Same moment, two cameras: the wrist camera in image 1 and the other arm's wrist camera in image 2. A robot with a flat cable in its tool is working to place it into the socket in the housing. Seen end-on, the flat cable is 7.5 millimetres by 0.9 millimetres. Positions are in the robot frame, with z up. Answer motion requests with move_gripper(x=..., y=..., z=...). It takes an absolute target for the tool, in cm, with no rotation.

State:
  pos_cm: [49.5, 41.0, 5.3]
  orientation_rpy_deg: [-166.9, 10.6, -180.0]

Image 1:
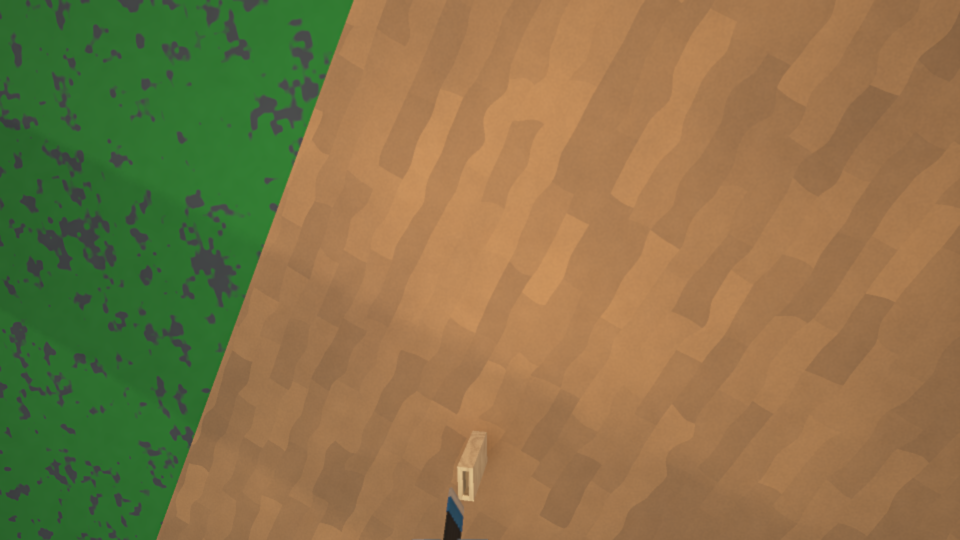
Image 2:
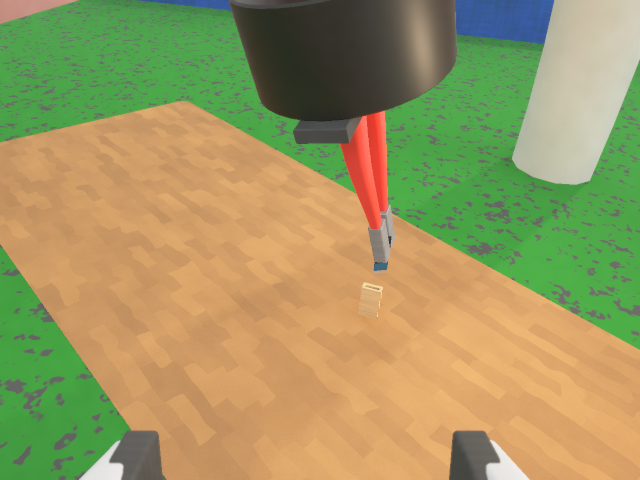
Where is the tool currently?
[49.5, 41.0, 5.3]

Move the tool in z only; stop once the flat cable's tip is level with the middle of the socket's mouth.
move_gripper(x=49.5, y=41.0, z=4.2)
